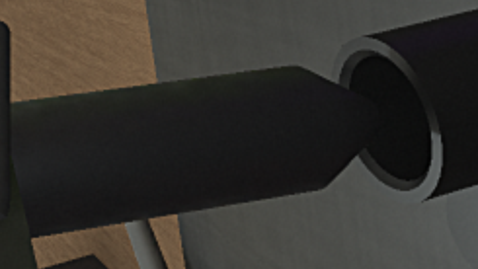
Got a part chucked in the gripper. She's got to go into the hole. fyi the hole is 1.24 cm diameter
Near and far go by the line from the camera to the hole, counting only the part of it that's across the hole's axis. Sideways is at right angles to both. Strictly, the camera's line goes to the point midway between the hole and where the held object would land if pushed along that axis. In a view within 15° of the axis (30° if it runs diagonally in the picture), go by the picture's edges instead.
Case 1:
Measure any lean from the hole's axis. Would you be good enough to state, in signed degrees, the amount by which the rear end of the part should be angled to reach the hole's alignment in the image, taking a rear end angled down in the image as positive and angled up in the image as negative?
+5°
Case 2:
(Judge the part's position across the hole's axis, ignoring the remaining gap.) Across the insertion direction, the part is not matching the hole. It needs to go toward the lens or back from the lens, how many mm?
Back from the lens, 1.7 mm.
